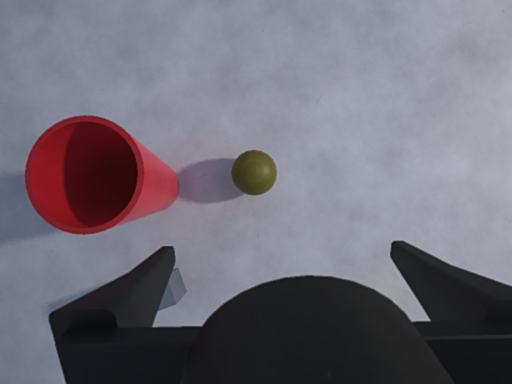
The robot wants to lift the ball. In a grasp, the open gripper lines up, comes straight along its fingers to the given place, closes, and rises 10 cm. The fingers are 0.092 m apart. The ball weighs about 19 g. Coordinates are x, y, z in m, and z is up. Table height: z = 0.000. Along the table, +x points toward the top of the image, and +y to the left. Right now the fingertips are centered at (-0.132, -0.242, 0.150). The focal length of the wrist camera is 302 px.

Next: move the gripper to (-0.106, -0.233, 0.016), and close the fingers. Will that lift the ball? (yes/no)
no

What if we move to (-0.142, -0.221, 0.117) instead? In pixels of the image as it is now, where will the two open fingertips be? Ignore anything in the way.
(153, 264) and (325, 260)

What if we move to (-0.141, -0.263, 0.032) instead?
(240, 242) and (353, 240)

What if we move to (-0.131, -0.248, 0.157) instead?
(186, 256) and (414, 251)

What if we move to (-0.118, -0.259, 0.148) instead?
(217, 220) and (428, 215)

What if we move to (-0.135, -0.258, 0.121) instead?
(221, 252) and (397, 248)
